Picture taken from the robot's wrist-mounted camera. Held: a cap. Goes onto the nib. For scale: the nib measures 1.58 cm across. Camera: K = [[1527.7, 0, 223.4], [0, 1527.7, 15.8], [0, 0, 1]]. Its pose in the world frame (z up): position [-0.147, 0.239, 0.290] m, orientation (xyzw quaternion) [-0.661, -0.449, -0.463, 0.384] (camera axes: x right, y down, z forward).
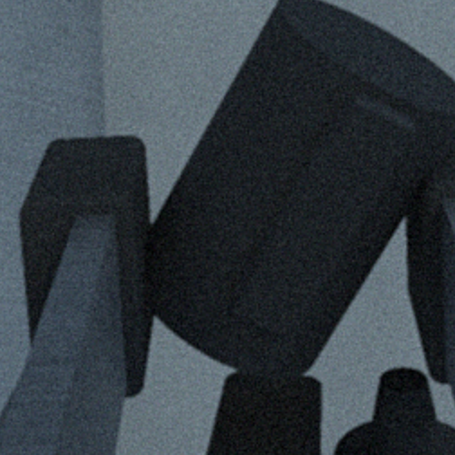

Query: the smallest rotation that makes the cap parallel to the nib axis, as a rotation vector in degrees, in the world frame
[1, -30, 7]

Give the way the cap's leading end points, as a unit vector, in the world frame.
[0.79, -0.12, -0.60]

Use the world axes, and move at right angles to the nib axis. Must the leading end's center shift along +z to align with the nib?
yes

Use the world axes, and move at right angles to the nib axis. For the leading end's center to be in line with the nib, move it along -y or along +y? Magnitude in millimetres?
+y, 2.6 mm

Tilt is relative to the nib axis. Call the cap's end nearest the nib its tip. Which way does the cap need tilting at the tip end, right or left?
Right

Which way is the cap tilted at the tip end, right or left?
Left

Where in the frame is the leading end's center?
(222, 311)

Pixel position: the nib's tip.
(403, 379)

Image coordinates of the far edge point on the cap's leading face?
(225, 265)

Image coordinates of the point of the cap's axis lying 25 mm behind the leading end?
(349, 96)

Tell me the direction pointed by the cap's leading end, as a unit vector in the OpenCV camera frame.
[-0.47, 0.84, 0.27]

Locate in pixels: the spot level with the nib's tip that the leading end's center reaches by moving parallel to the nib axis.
(226, 380)

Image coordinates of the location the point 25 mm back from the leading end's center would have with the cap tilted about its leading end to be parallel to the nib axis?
(206, 66)
